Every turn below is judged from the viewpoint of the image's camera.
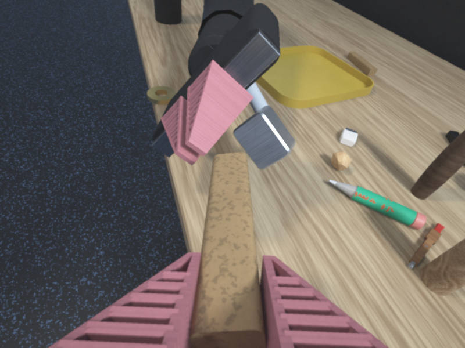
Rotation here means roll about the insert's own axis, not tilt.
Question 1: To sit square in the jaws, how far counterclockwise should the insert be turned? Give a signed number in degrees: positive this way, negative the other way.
-8

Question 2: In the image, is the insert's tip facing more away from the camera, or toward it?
Away
